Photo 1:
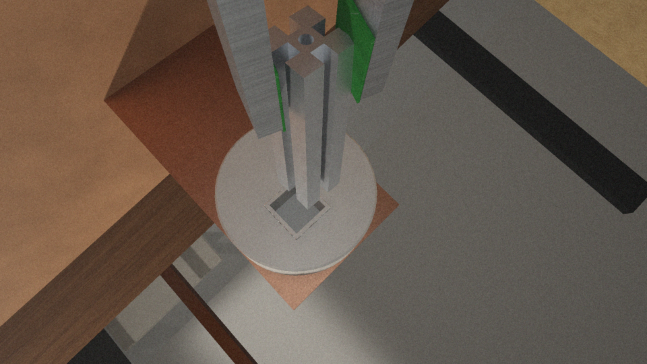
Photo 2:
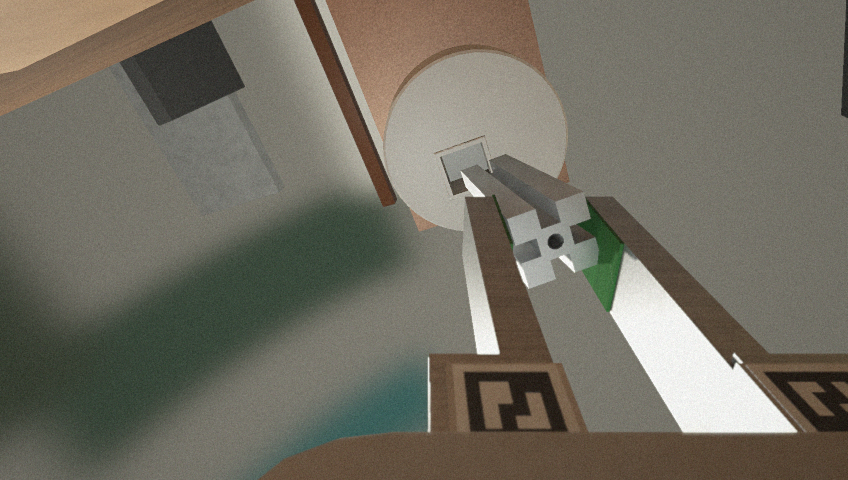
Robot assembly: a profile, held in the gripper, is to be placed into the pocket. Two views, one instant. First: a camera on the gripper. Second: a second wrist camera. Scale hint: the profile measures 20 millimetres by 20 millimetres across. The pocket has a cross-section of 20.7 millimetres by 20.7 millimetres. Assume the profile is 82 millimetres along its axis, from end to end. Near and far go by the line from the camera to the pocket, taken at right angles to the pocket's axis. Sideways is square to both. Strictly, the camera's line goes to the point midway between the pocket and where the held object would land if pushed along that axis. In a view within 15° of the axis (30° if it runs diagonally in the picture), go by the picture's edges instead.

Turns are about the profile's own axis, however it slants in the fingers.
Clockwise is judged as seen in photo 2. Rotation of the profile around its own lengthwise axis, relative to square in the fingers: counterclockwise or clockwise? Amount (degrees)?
counterclockwise, 20°

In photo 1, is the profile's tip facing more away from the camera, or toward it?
away

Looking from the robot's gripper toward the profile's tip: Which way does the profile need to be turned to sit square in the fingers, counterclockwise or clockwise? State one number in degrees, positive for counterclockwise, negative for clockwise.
-20

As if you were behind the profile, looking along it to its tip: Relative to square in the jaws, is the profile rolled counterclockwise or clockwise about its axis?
counterclockwise
